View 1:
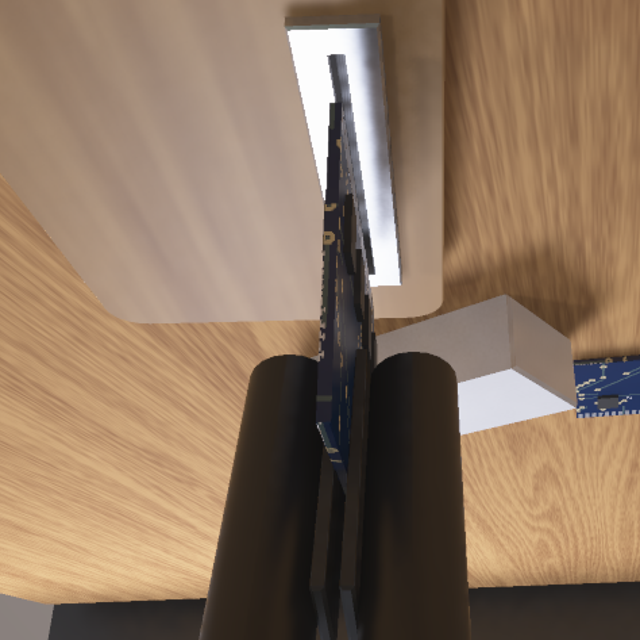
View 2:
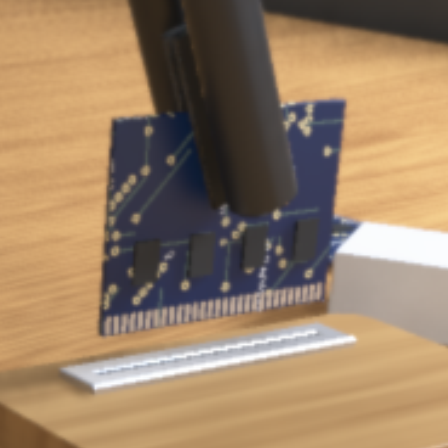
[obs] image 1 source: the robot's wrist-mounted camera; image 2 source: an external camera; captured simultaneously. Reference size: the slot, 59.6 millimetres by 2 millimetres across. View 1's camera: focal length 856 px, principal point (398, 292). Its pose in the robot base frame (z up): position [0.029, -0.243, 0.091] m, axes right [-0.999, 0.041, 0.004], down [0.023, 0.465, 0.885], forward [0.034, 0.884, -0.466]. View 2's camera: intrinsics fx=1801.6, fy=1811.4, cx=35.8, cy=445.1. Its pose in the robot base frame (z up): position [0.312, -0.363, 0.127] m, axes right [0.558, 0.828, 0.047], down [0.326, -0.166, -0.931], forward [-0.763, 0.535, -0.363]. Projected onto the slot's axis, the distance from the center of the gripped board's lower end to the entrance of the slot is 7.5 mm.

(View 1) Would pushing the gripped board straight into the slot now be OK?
Yes. It's lined up and straight, so slide it straight in.
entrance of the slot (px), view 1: (356, 185)
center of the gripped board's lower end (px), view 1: (356, 224)
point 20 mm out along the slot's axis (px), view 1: (353, 295)
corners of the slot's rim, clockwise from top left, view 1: (329, 59), (344, 58), (374, 272), (364, 273)
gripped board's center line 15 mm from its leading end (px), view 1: (354, 309)
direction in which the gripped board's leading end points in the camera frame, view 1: [0.00, -0.89, 0.46]
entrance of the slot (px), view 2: (213, 352)
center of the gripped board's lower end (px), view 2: (215, 317)
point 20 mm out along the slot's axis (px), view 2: (221, 258)
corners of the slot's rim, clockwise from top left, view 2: (97, 371), (314, 331), (320, 334), (102, 374)
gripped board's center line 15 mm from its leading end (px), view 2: (221, 246)
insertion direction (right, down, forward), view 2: [-0.05, 0.93, 0.36]
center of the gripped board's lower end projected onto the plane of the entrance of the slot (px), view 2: (212, 351)
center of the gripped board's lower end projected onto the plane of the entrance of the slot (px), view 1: (357, 185)
